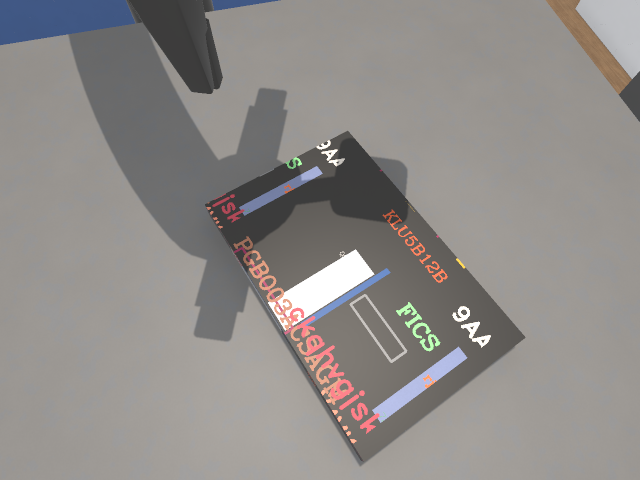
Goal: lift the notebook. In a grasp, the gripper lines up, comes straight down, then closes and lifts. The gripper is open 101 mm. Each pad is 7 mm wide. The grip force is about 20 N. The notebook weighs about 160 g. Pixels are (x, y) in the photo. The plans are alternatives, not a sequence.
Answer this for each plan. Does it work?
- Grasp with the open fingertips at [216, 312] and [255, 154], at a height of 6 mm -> No.
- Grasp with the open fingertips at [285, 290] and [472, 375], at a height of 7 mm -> No.
